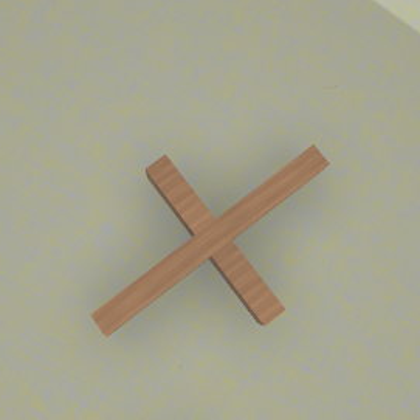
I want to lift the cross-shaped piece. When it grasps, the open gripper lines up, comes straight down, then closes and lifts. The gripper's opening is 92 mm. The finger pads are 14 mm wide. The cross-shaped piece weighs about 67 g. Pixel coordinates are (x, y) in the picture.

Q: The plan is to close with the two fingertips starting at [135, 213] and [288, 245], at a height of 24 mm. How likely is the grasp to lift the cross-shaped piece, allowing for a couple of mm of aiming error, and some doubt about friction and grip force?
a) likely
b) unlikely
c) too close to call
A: a
